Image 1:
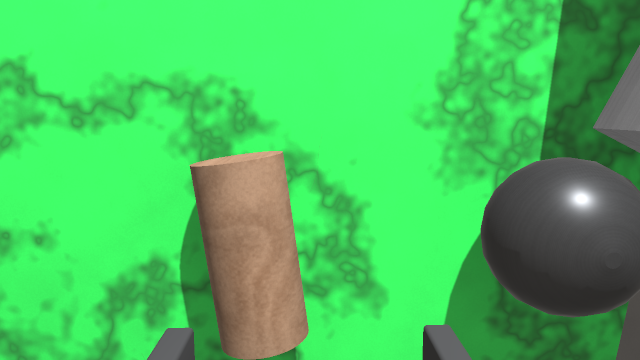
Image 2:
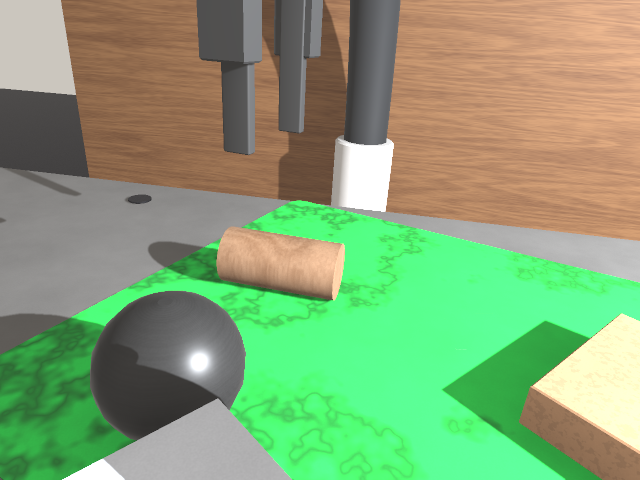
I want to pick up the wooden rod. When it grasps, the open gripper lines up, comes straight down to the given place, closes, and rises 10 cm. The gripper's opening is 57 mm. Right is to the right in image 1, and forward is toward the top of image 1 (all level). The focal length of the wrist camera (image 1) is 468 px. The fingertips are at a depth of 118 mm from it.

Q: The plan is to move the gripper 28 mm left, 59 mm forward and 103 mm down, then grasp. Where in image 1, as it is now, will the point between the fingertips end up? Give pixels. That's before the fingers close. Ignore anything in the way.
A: [247, 115]

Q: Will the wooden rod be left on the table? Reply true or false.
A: true
